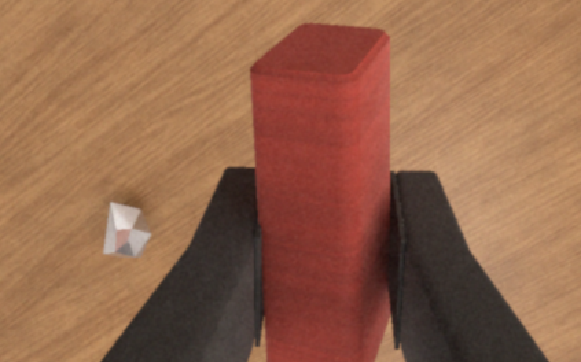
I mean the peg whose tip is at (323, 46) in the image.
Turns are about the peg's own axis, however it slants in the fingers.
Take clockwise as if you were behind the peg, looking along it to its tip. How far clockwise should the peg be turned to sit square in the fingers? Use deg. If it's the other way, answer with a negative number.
18.5
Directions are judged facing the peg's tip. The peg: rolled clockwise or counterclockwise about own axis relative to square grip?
Clockwise
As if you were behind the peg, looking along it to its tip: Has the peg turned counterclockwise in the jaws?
Yes
